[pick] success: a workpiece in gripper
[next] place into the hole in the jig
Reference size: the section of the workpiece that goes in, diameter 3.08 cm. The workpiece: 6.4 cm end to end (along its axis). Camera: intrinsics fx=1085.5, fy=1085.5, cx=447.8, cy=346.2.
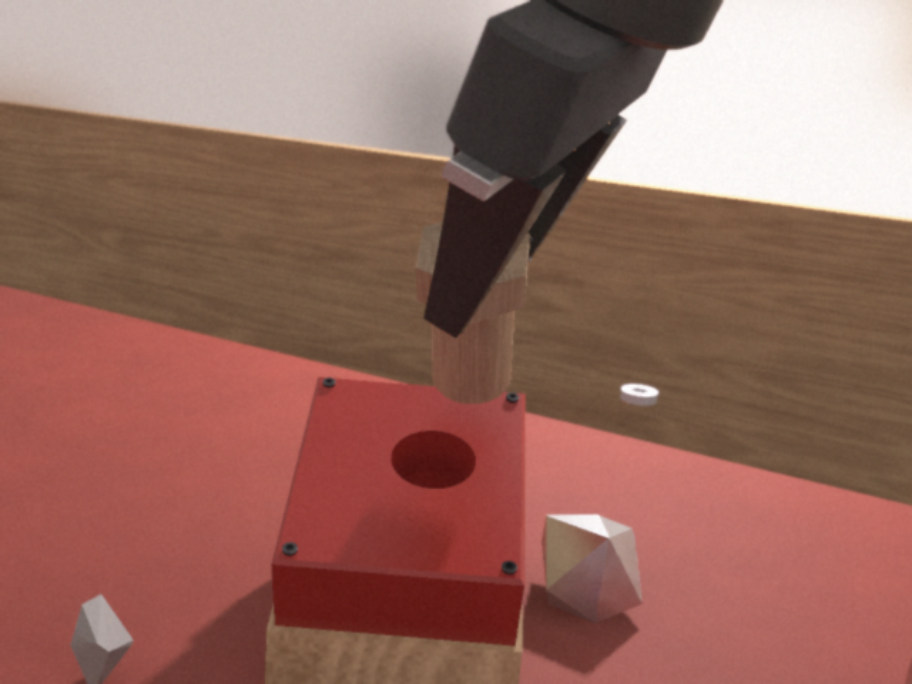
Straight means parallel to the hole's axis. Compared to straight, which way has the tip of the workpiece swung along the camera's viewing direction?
Away from the camera

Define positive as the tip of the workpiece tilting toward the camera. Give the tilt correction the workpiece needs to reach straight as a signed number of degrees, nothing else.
8.5

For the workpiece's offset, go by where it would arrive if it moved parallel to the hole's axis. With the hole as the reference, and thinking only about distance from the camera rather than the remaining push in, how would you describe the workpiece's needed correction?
Closer to the camera

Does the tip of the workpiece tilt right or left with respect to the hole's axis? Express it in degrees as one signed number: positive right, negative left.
+3.1

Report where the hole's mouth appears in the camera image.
(433, 458)

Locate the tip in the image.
(471, 375)

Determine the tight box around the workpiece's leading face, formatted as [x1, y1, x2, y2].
[432, 347, 510, 404]

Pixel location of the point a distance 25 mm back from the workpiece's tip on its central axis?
(472, 329)

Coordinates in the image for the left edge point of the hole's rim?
(390, 455)

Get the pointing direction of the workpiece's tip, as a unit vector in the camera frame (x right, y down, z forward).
[0.00, 0.70, 0.71]

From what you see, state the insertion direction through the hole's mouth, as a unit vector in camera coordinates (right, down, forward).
[-0.06, 0.80, 0.60]

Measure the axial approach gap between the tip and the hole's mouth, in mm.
16.4 mm

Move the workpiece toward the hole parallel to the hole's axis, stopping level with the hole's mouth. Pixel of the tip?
(468, 407)

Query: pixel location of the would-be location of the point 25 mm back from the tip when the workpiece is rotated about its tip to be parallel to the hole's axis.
(476, 323)
